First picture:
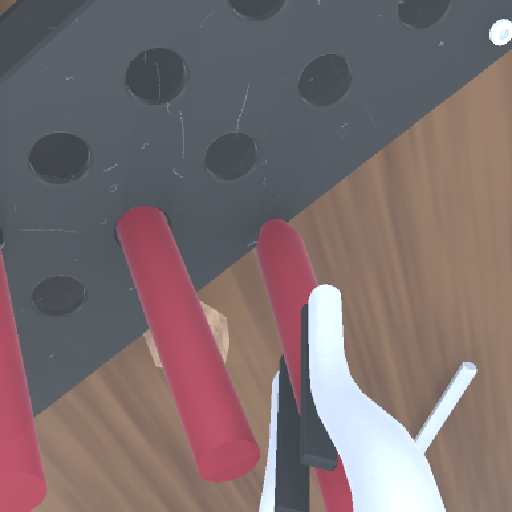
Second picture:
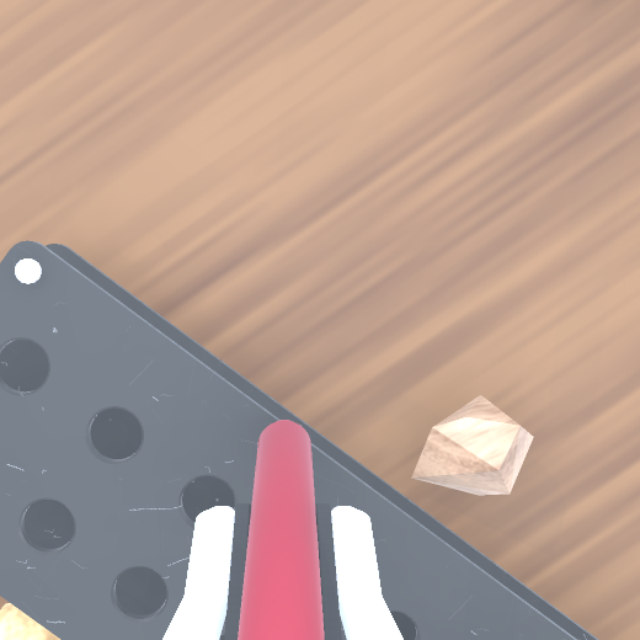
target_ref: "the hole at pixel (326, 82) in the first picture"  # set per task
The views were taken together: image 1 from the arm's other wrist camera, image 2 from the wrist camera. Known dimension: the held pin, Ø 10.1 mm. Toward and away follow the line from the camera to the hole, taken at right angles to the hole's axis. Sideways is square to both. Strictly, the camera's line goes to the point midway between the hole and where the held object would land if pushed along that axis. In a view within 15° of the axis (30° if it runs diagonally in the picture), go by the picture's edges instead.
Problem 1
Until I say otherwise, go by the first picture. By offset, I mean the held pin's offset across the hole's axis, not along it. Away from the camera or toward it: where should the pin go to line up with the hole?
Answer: Toward it
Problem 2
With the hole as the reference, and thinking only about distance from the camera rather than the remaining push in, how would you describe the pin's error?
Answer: Further from the camera than the target
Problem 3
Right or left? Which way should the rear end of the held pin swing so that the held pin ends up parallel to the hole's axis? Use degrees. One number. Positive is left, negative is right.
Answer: -6.0
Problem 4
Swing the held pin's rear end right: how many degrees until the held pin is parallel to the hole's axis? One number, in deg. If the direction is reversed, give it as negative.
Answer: 6.0
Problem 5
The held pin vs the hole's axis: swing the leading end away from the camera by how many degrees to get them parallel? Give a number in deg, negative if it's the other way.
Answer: -7.0
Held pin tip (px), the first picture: (274, 230)
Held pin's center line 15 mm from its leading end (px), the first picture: (287, 273)
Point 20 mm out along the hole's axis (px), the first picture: (367, 138)
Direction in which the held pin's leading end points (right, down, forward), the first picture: [-0.20, -0.68, 0.71]
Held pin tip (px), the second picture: (284, 434)
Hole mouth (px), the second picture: (114, 435)
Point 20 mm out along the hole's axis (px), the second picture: (90, 459)
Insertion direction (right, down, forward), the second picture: [0.00, -0.05, 1.00]
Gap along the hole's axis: 1 mm
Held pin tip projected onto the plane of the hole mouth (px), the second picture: (284, 433)
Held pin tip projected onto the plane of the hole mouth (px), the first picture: (273, 227)
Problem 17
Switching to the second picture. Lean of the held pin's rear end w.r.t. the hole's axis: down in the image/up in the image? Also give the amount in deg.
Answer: 9.2° down
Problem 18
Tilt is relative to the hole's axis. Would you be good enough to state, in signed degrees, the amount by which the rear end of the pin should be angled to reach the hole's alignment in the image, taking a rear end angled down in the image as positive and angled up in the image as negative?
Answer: -9.2°
